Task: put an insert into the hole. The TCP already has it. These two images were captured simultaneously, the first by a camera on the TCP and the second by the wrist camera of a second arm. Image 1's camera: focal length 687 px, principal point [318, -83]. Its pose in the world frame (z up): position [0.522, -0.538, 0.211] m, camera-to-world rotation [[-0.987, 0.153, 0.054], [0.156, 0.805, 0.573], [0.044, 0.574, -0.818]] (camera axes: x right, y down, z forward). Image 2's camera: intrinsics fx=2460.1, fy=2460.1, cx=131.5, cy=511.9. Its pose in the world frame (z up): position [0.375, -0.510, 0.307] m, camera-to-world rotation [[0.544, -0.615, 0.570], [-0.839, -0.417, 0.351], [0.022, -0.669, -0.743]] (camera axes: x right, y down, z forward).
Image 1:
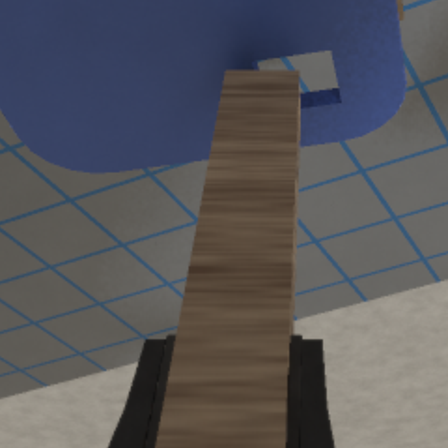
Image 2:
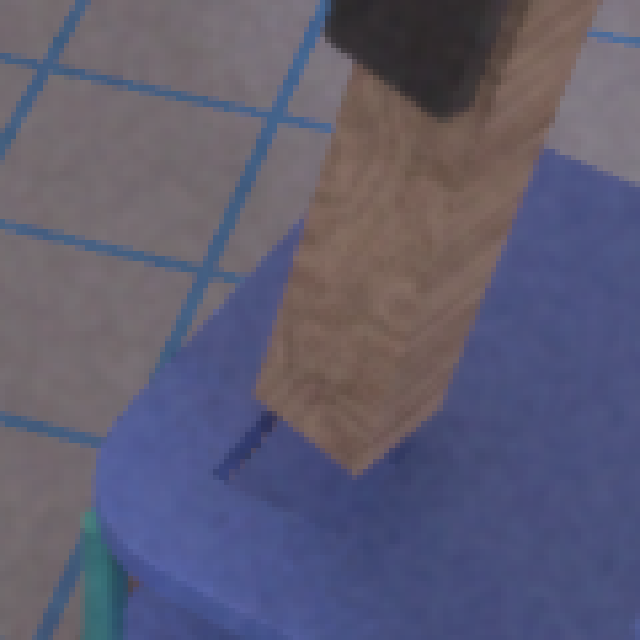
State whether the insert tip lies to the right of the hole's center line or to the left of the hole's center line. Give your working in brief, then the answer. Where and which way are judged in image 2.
Tip at [345, 404], hole at [312, 460]
Gap along the axis ≈ 2.5 mm
Pushed straight in, it lands at [343, 420]
Its miss has a component of 26.5 px right
Scale that way ≈ 9.31 px/mm
Offset = 26.5 / 9.31 = 2.8 mm
So: Right

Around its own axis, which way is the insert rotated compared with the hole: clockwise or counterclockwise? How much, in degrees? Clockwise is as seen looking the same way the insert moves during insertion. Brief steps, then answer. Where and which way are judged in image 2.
Across its tip, its midline runs from [295, 365] to [397, 444]
Matched to the hole, that would run from [288, 370] to [403, 438]
So it's rolled about 9° clockwise
So: 9 deg clockwise

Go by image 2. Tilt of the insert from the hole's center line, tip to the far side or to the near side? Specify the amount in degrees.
3 deg to the far side

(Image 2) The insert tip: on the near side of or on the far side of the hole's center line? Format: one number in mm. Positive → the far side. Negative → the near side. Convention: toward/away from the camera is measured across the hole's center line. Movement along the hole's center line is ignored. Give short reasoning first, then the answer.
Image 2: tip at [345, 404], hole at [312, 460]
Image 1: tip at [264, 97], hole at [297, 82]
Let g be the gap along the axis, d the offset away from image 2's camera, and s the offset to the right in image 2
s ≈ 2.8 mm
In image 2 it looks 6.4 mm out along the axis: 0.69 g + 0.72 d - 0.01 s = 6.4
In image 1 it looks -6.9 mm across the axis (right is positive): -0.83 d - 0.56 s = -6.9
Solving: g = 2.6 mm, d = 6.4 mm
So: 6.4

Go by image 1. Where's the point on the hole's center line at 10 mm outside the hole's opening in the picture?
[298, 123]

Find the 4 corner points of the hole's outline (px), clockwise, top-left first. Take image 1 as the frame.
[251, 61], [330, 50], [341, 102], [267, 113]

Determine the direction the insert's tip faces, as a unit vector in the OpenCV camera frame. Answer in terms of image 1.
[0.00, -0.45, 0.89]

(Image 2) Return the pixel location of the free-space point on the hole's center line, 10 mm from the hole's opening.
[319, 394]

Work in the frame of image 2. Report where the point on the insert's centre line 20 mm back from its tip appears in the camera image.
[390, 277]

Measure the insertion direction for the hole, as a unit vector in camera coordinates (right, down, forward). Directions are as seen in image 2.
[-0.02, 0.67, 0.74]

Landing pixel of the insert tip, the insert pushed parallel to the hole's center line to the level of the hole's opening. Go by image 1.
[264, 88]
